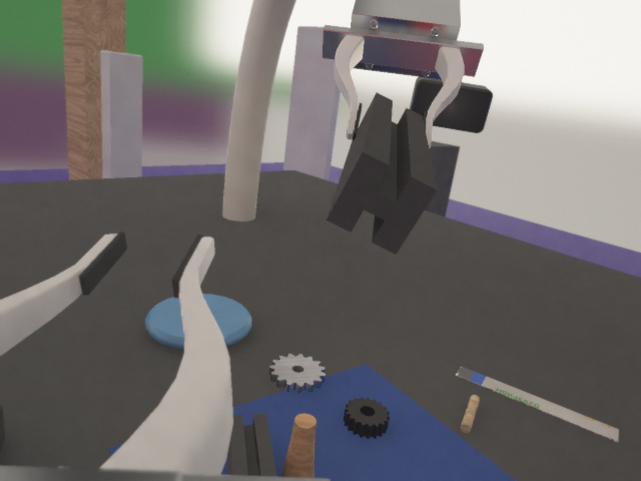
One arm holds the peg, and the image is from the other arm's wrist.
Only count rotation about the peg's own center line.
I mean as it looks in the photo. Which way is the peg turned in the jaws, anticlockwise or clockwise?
Clockwise
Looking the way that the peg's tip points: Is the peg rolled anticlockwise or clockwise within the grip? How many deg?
19° anticlockwise
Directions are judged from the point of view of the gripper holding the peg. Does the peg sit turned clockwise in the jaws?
No
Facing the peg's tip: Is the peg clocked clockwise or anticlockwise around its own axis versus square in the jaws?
Clockwise
